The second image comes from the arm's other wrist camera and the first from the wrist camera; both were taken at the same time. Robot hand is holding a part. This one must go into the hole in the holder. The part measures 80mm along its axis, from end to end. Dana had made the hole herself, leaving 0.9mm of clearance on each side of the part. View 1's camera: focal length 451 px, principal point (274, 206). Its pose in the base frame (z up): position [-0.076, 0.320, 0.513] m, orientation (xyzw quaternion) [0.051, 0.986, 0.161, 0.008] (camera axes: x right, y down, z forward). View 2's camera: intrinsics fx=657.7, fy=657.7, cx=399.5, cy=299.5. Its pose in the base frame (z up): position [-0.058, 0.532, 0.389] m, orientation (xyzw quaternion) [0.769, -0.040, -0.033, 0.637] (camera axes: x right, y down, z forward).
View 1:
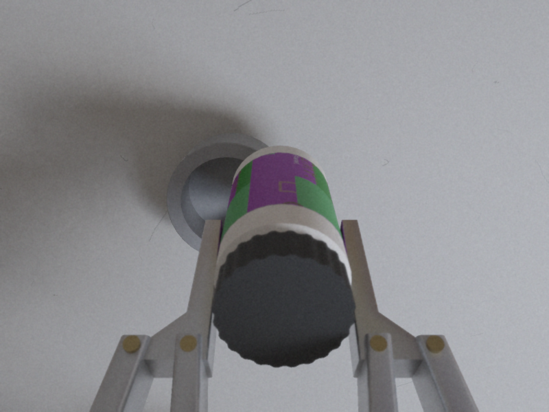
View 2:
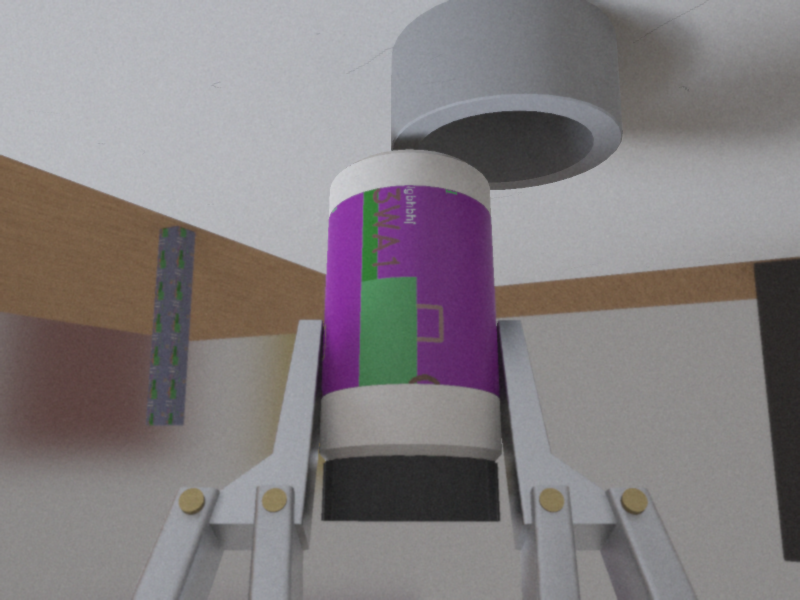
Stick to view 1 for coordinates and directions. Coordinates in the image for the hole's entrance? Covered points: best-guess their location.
(228, 203)

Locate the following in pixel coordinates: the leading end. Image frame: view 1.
(279, 189)

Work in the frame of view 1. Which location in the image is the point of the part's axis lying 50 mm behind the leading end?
(281, 253)

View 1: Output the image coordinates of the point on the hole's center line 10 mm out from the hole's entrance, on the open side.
(225, 211)

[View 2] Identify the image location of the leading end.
(409, 188)

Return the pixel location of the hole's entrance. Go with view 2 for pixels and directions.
(504, 151)

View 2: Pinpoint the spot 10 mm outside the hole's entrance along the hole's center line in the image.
(505, 190)

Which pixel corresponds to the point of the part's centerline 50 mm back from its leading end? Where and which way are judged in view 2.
(410, 382)

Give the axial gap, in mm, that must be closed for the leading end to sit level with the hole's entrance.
6.2 mm

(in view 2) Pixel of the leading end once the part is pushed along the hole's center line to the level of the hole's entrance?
(409, 164)

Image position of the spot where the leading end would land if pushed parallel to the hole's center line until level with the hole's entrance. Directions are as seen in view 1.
(279, 185)

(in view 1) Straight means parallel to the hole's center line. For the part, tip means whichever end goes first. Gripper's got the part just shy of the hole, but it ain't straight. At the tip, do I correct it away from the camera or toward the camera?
Away

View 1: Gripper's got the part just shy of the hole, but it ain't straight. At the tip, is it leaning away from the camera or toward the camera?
Toward

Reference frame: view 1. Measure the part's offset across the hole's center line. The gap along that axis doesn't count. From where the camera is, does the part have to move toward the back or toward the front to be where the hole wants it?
back

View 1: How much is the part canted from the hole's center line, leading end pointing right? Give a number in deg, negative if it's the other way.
-1

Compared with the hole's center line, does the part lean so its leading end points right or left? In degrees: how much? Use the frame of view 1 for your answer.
Left, 1°
